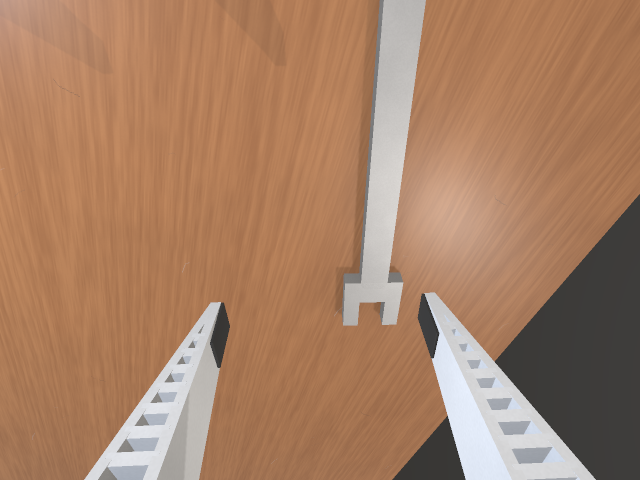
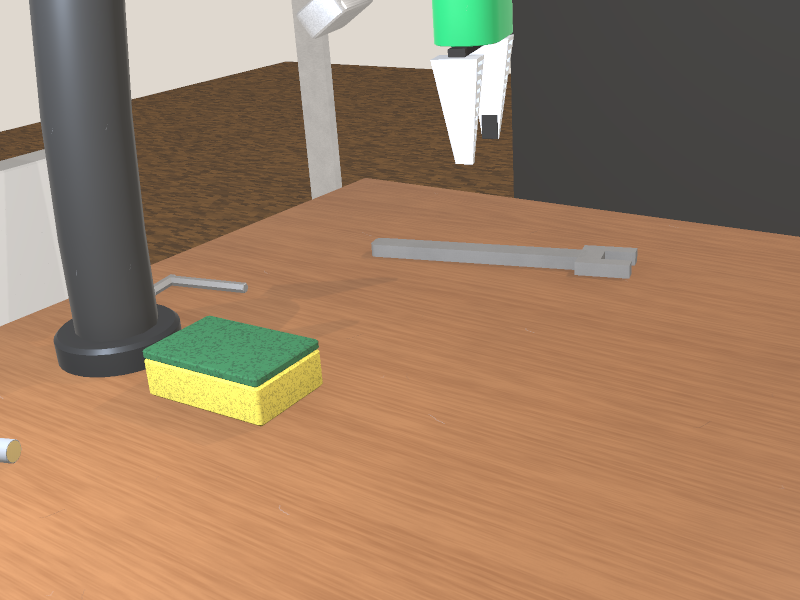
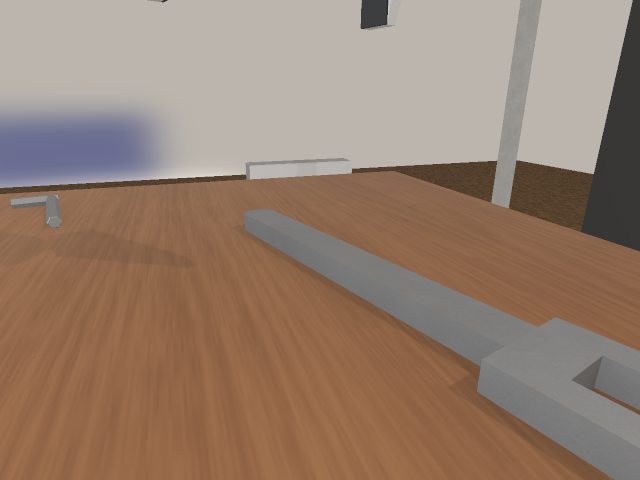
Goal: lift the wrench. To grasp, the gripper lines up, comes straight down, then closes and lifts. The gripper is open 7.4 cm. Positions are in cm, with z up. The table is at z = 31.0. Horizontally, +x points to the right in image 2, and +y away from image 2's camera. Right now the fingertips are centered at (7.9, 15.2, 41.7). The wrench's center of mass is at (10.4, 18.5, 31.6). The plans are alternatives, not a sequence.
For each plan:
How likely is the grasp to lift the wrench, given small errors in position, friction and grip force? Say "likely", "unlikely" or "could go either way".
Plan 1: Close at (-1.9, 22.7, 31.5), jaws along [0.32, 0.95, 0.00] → unlikely
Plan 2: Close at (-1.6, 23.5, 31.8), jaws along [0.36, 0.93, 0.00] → unlikely
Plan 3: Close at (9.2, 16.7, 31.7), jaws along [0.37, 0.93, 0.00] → likely
